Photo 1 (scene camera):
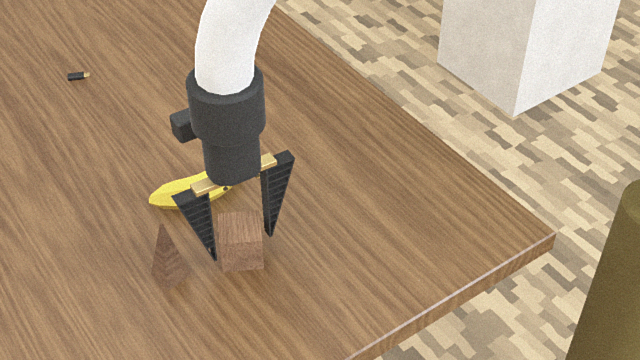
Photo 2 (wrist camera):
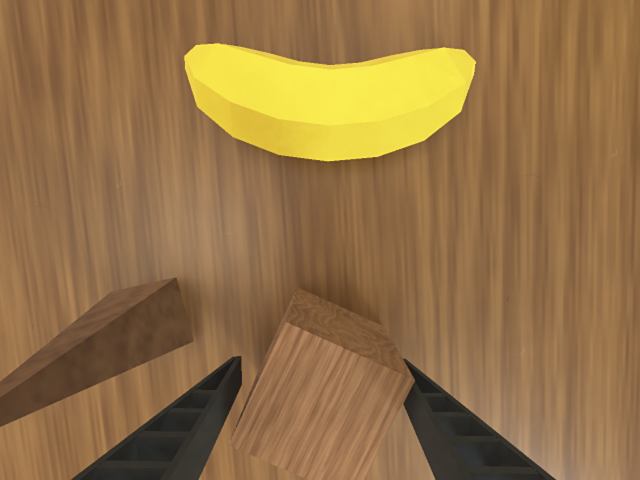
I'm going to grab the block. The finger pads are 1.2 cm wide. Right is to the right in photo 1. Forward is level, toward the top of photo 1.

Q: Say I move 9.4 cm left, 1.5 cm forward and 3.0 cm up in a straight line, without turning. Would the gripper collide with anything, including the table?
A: Yes
